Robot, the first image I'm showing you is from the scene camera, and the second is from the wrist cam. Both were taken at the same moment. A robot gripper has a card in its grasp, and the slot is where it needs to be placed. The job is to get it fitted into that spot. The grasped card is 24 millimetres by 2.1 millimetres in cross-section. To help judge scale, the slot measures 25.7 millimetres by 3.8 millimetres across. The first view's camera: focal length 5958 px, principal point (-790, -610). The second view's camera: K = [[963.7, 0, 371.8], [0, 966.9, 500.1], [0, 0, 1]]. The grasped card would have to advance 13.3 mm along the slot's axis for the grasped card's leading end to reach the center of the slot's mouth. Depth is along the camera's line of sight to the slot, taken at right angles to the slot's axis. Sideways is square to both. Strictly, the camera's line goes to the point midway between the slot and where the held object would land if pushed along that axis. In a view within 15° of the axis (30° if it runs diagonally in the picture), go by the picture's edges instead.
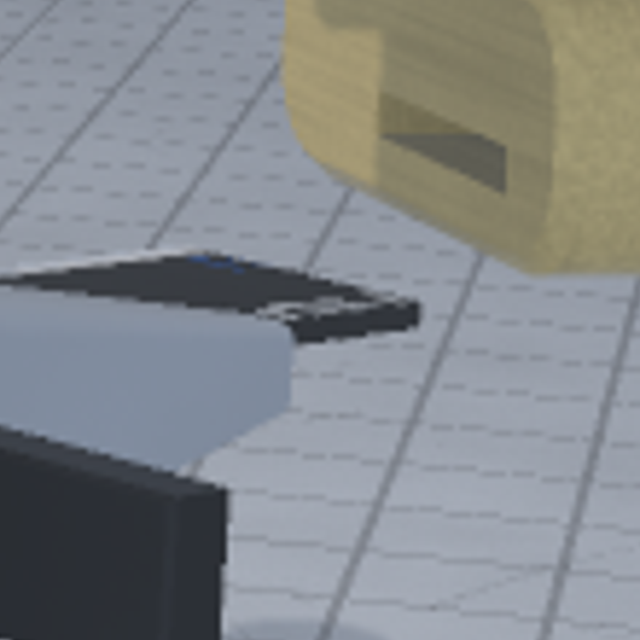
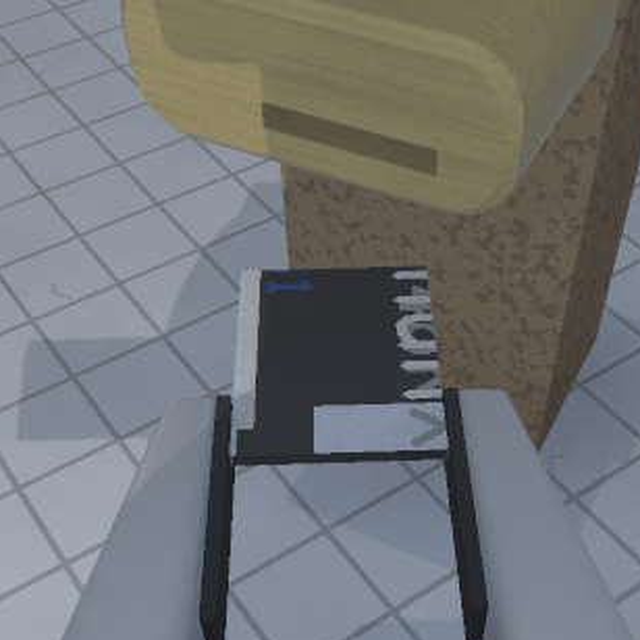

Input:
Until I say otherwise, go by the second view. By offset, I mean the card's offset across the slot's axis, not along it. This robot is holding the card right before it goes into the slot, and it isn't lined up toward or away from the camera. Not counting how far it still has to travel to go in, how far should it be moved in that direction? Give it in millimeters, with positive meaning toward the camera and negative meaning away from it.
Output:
+6.5 mm
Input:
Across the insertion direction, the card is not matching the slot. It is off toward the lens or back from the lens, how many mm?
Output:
Back from the lens, 6.5 mm.
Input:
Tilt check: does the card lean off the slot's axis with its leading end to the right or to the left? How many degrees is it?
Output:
Left, 23°
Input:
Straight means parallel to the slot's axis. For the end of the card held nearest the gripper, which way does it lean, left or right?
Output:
right
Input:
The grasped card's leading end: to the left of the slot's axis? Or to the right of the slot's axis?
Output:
Right
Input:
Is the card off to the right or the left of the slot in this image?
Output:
The right
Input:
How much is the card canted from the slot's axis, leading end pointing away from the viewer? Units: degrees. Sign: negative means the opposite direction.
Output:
18
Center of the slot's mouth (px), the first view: (439, 140)
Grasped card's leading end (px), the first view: (301, 286)
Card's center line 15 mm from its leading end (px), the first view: (178, 302)
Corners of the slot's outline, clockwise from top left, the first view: (377, 88), (507, 147), (505, 195), (375, 134)
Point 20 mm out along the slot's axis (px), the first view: (206, 141)
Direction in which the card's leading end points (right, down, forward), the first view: [0.76, 0.01, 0.65]
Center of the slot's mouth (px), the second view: (347, 138)
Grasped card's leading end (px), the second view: (333, 273)
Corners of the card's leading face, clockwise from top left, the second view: (241, 269), (425, 264), (424, 277), (242, 282)
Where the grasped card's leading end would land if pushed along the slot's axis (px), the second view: (378, 217)
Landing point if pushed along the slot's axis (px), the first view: (456, 284)
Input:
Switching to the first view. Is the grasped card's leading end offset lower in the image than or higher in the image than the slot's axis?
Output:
Lower
